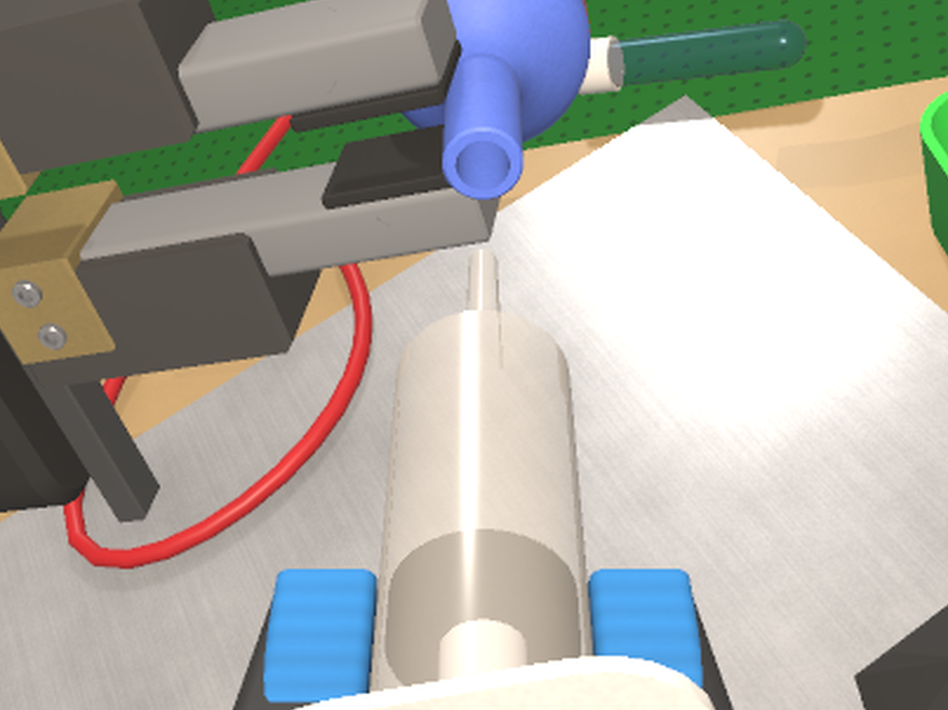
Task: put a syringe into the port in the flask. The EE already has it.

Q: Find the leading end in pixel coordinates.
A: (483, 261)
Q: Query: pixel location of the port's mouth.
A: (482, 165)
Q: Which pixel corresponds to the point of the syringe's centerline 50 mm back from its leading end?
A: (483, 553)
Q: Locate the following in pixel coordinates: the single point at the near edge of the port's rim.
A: (482, 140)
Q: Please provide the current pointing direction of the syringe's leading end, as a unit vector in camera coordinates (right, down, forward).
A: [0.00, -0.64, 0.77]
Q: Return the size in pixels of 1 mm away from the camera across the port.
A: 7.2
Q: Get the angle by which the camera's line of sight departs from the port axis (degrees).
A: 28°
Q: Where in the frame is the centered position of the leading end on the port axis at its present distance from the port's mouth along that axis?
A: (482, 216)
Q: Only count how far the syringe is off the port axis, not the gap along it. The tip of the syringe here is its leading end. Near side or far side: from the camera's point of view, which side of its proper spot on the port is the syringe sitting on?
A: Far side
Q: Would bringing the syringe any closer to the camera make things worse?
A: No
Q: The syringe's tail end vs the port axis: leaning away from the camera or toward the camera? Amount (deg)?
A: 0°
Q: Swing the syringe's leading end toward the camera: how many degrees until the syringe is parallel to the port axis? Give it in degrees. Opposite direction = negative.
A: 0
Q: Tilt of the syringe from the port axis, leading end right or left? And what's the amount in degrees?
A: 0°
